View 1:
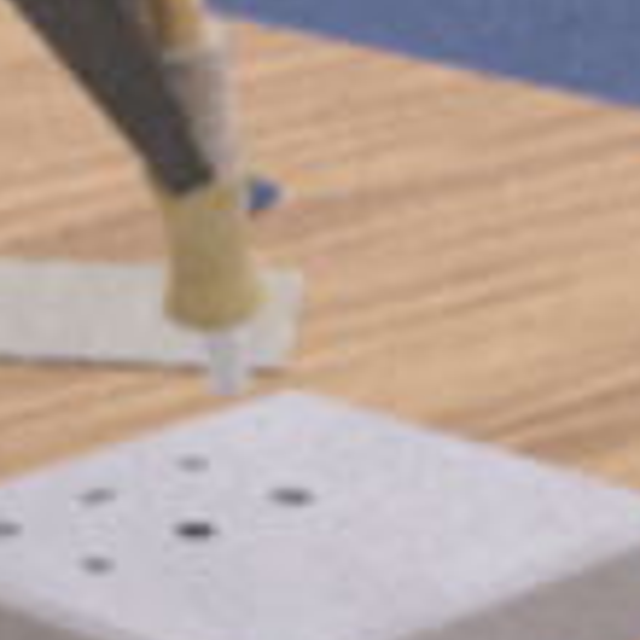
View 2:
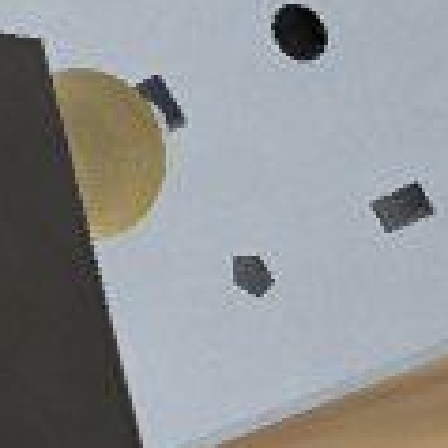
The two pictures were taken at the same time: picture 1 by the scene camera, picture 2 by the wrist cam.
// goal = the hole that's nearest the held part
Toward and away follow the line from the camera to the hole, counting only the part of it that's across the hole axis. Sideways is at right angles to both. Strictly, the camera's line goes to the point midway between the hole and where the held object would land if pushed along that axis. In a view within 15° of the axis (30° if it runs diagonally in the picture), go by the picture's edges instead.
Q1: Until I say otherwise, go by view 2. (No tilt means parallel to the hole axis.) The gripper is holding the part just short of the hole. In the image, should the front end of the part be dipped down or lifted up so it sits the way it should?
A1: up
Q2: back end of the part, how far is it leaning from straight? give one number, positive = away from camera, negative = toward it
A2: -19°
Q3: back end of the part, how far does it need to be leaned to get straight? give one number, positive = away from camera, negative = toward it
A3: +19°
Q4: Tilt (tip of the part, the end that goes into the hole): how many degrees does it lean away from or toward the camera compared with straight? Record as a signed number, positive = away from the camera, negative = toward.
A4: 19°
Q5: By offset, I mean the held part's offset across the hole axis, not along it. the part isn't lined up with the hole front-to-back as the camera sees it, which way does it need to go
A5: forward, toward the camera
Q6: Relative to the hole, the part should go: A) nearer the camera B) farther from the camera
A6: A
